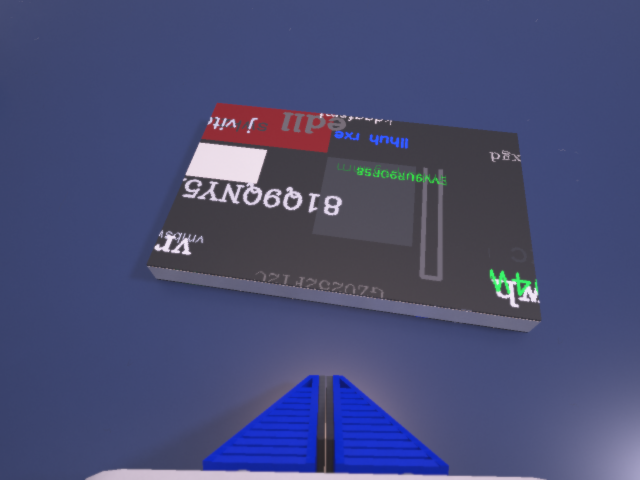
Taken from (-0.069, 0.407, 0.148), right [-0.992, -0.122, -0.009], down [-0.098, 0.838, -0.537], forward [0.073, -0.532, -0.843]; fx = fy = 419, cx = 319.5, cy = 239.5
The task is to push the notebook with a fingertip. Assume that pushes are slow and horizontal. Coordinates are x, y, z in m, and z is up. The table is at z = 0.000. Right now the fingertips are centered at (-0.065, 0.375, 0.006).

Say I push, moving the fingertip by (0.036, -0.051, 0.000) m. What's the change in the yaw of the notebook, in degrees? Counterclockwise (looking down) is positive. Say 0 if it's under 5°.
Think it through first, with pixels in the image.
The push goes from (325, 391) to (250, 248).
In the image, it goes mostly up.
The center of mass is at (349, 201).
The push's line passes left of the center of mass.
Pushing up, left of the center of mass, turns it clockwise.
Answer: -15

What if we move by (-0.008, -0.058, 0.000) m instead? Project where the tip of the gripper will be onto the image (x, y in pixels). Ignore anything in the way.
(363, 243)

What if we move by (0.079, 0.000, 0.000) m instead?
(94, 362)

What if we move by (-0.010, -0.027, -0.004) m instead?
(362, 322)

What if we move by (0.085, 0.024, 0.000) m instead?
(45, 435)
